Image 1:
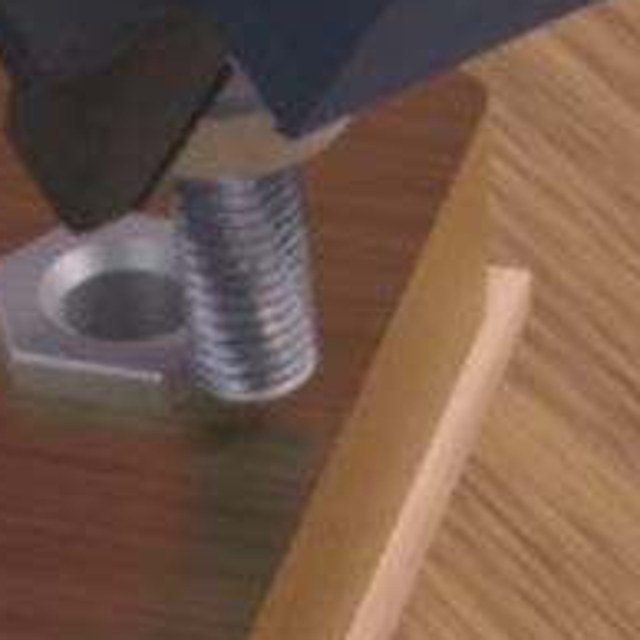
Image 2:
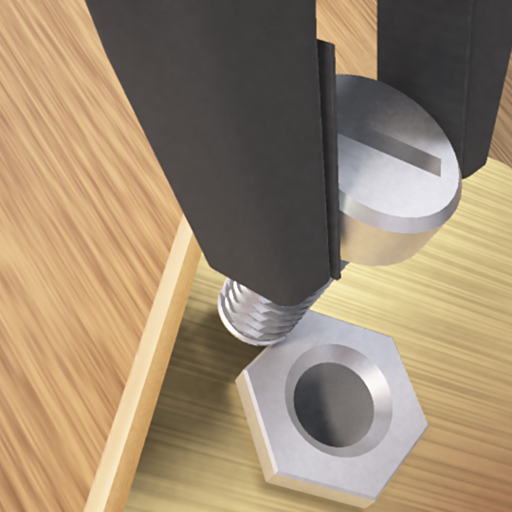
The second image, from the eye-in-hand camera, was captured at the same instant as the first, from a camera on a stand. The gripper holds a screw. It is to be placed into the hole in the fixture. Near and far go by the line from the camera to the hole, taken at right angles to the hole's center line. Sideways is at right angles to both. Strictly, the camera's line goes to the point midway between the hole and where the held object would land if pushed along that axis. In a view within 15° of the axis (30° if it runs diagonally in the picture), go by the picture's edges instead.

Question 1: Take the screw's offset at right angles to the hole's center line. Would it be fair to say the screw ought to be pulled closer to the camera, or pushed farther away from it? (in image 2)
pulled
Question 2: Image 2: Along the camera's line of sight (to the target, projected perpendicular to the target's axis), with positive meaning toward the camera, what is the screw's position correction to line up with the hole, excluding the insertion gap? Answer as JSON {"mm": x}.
{"mm": 1}
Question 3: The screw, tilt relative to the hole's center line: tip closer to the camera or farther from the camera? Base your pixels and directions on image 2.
closer
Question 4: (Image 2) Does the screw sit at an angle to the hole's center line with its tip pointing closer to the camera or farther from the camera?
closer
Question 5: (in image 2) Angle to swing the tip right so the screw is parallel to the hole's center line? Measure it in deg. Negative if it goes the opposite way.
0
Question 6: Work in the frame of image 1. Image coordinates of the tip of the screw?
(252, 363)
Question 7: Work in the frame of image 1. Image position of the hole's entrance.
(126, 290)
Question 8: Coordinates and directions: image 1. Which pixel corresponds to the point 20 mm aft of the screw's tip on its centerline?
(236, 193)
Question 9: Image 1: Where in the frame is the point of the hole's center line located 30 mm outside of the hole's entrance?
(117, 24)
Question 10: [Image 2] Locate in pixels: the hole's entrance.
(340, 398)
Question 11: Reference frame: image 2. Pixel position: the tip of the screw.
(255, 309)
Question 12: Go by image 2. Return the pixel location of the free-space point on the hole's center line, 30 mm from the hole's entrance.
(441, 302)
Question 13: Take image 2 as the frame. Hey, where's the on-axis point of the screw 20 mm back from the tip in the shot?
(313, 232)
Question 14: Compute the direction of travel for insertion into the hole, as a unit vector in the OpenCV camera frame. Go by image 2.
[-0.42, 0.57, 0.71]
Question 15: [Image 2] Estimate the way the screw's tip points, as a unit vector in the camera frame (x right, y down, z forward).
[-0.46, 0.60, 0.65]
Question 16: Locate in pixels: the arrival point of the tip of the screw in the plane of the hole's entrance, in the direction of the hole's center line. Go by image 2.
(254, 311)
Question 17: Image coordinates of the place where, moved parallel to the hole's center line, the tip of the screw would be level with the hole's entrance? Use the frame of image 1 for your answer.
(252, 368)
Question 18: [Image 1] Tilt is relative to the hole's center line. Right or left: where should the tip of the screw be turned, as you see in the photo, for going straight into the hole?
left
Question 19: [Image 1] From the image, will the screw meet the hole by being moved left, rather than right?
Yes
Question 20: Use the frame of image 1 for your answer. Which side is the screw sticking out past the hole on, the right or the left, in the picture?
right
